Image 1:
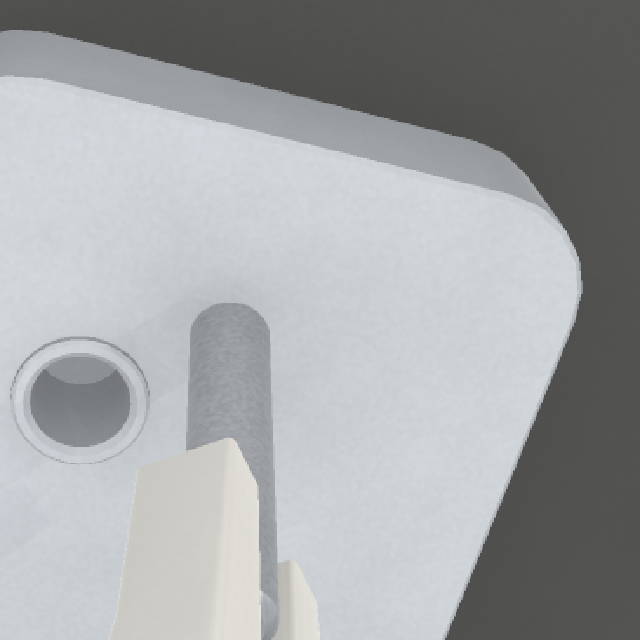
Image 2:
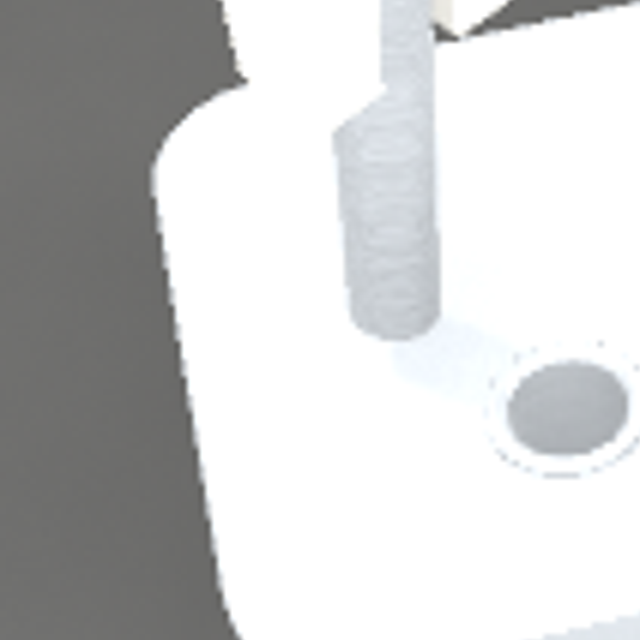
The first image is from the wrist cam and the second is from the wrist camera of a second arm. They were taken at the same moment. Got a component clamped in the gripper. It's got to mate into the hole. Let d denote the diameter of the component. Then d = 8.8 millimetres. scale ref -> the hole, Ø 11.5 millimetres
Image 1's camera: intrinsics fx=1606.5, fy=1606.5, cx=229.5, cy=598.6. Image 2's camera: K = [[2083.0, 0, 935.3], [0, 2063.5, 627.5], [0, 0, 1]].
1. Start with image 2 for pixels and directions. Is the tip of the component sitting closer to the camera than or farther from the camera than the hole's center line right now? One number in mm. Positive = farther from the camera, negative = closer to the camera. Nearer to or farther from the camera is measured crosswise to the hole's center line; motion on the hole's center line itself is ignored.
14
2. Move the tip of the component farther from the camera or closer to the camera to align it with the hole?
closer
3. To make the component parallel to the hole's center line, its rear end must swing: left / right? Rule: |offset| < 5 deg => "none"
left
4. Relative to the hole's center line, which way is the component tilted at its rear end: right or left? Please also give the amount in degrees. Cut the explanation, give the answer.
right, 9 deg
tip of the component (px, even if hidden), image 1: [229, 330]
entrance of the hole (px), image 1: [80, 405]
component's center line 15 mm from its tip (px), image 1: [229, 409]
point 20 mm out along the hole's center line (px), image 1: [80, 491]
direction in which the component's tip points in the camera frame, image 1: [0.00, -0.67, 0.75]
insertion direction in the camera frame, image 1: [-0.08, -0.54, 0.83]
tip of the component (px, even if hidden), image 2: [395, 314]
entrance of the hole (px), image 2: [566, 403]
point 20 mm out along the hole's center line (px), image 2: [534, 266]
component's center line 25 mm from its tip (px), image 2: [384, 131]
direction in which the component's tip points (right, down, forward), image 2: [-0.18, 0.51, 0.84]
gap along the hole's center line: 2 mm
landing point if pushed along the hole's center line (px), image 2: [399, 326]
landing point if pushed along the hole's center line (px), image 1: [228, 323]
